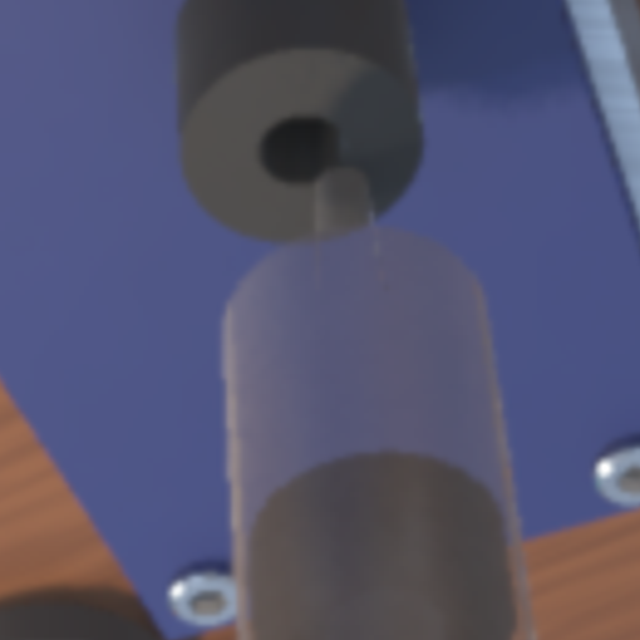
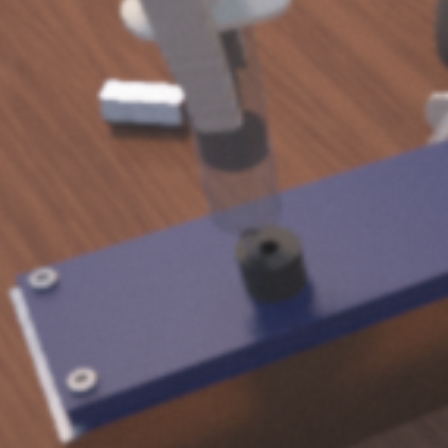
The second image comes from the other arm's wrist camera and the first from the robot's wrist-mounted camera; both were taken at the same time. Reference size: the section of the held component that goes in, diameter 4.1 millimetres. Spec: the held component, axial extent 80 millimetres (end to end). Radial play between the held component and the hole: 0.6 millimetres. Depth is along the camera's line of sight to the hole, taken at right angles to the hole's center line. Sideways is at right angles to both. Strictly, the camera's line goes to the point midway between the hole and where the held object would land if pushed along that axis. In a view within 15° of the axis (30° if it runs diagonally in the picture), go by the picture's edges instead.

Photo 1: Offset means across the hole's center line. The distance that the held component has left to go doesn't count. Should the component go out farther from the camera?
No

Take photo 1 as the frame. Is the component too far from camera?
Yes

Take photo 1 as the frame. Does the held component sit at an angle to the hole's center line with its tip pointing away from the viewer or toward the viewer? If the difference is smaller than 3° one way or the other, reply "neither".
neither

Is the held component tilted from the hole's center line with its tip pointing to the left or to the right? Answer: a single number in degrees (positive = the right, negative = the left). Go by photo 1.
0
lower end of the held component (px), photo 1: (341, 188)
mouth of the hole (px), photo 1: (302, 150)
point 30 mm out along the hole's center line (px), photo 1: (337, 525)
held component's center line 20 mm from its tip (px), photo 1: (363, 417)
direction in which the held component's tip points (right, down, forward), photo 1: [-0.01, -0.78, 0.62]
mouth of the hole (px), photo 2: (268, 247)
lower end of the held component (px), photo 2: (254, 255)
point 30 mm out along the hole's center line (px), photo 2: (243, 144)
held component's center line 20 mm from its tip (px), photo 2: (242, 187)
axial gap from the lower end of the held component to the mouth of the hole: 0.2 mm
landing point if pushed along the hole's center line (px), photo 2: (254, 255)
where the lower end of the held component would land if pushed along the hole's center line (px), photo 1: (340, 186)

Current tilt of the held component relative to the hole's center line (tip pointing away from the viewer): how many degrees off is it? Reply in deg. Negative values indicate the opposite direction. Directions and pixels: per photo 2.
0

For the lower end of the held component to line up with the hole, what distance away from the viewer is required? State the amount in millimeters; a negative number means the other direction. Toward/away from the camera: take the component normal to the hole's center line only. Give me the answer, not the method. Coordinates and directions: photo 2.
1.9
